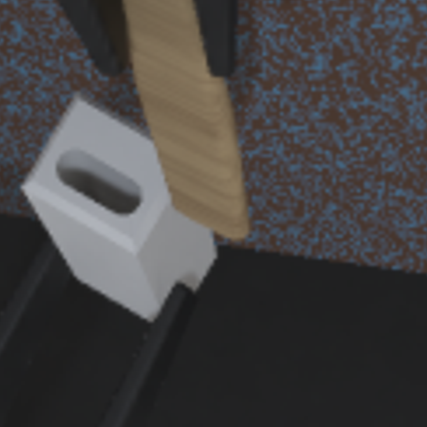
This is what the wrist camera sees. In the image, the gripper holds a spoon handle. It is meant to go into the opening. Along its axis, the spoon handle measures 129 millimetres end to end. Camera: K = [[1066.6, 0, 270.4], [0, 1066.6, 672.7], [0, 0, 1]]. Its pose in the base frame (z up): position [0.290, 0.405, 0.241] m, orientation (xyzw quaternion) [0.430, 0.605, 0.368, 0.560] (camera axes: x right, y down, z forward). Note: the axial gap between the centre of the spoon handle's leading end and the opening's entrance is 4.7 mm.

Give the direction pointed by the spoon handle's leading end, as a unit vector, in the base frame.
[0.99, 0.00, -0.12]
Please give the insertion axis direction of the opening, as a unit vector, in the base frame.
[0.99, 0.00, -0.12]
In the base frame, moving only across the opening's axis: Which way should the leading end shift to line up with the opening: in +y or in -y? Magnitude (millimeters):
24.7 mm -y
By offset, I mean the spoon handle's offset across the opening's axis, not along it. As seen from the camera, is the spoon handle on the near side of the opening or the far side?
near
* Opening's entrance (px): (99, 182)
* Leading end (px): (213, 222)
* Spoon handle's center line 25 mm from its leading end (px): (198, 159)
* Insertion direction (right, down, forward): [0.04, -0.01, 1.00]
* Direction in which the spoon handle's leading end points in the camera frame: [0.04, -0.01, 1.00]
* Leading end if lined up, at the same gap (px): (94, 170)
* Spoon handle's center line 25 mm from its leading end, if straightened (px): (198, 159)
